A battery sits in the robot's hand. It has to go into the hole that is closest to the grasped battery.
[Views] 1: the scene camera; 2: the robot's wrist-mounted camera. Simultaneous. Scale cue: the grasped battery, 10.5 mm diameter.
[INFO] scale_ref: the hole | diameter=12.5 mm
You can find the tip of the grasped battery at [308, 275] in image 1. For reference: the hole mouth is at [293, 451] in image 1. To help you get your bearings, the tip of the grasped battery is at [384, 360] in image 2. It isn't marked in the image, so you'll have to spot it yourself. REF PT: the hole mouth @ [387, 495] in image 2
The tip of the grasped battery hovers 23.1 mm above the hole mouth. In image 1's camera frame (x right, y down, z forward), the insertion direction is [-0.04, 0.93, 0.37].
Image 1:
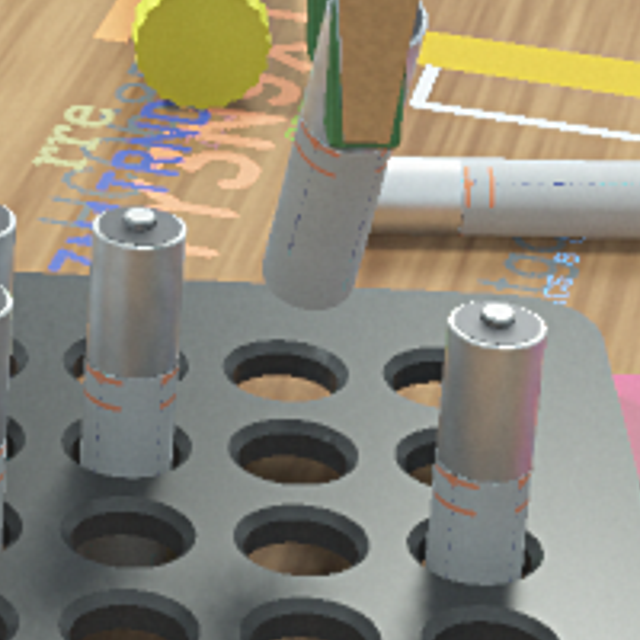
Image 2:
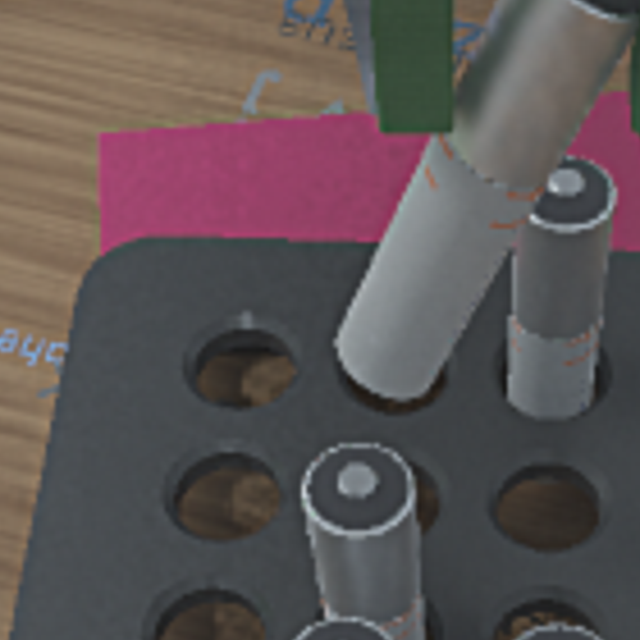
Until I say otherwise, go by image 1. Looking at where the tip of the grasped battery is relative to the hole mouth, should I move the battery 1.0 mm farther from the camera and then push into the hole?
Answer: Not yet. Tilt the battery's top 7° left and 24° farther from the camera, pivoting on its leading end. Then make that move, and slide it straight in.

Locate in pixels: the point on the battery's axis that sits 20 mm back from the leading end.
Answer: [338, 160]

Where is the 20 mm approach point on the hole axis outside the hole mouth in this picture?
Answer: [305, 295]

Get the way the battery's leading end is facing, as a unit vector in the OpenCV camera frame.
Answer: [-0.11, 0.69, 0.71]

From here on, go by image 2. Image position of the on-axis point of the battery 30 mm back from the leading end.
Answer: [512, 118]

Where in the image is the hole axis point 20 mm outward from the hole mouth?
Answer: [376, 380]

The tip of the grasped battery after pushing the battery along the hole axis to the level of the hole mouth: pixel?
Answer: [396, 495]

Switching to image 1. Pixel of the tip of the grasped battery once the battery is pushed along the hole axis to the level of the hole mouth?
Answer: [293, 456]

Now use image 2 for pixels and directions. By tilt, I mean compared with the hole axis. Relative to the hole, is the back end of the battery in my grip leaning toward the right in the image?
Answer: Yes
